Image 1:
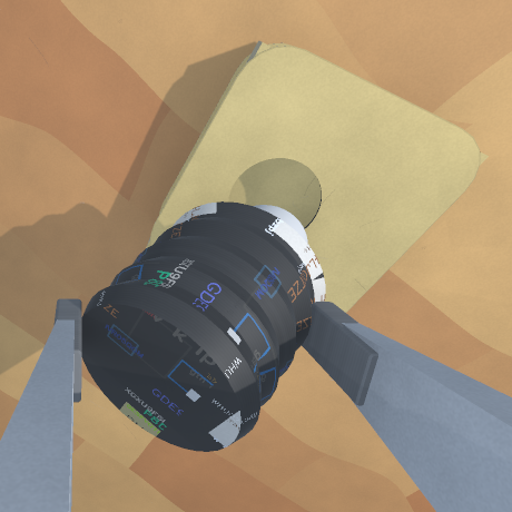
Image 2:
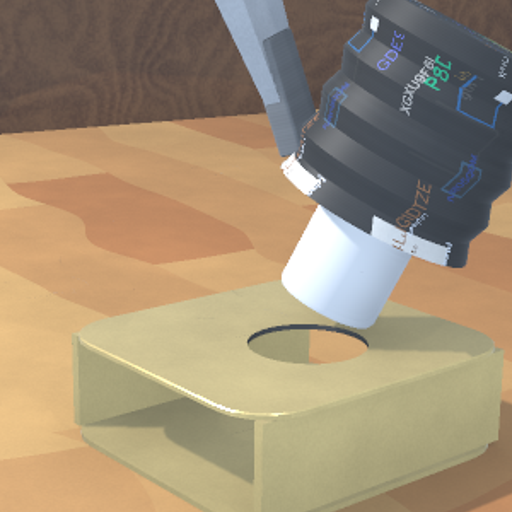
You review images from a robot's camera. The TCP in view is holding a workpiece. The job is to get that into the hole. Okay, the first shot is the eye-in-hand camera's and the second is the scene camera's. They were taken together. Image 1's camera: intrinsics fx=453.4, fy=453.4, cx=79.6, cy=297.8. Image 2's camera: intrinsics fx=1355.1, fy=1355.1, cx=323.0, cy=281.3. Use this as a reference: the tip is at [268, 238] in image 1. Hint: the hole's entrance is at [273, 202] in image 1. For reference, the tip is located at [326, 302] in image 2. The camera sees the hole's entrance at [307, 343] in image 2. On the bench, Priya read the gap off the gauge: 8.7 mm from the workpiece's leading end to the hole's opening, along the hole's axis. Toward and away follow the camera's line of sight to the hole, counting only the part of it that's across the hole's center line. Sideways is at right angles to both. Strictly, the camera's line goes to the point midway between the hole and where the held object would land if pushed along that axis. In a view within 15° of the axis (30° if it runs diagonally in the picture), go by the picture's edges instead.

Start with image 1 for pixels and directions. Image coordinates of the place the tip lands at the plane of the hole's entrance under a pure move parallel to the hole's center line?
[267, 229]
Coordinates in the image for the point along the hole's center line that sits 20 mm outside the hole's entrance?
[277, 220]
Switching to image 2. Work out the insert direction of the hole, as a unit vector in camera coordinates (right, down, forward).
[-0.03, 0.96, 0.28]
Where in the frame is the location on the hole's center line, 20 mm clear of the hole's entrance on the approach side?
[309, 273]
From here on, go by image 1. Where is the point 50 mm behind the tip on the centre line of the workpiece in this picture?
[207, 312]
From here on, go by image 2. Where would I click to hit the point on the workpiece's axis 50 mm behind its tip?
[411, 146]
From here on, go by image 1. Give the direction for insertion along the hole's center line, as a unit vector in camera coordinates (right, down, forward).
[0.28, -0.49, 0.82]
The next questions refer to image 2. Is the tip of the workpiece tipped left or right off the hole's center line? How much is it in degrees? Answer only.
left, 26.0°
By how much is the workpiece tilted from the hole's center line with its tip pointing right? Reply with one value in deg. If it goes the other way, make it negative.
-26.0
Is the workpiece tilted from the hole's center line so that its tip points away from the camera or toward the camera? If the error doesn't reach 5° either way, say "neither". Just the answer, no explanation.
neither
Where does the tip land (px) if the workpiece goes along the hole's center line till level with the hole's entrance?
[325, 331]
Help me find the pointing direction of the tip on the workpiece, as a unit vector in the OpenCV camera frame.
[-0.46, 0.85, 0.24]
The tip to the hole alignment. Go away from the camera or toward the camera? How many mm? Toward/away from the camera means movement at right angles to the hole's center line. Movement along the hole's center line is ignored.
toward, 10 mm
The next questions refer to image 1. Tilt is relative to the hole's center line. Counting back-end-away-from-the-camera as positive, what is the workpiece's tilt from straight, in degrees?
2.8 degrees
